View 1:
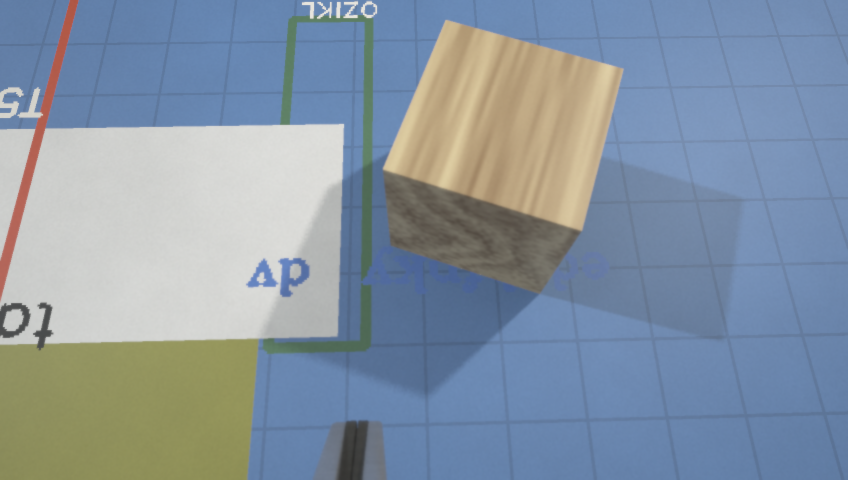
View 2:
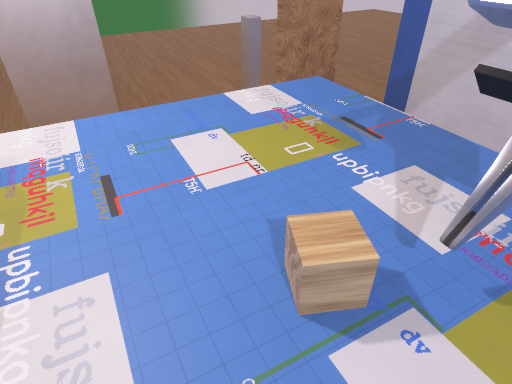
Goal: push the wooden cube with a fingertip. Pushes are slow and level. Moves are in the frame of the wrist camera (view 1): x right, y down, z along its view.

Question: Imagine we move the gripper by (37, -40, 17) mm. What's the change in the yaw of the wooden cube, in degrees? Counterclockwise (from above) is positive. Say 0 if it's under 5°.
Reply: 15
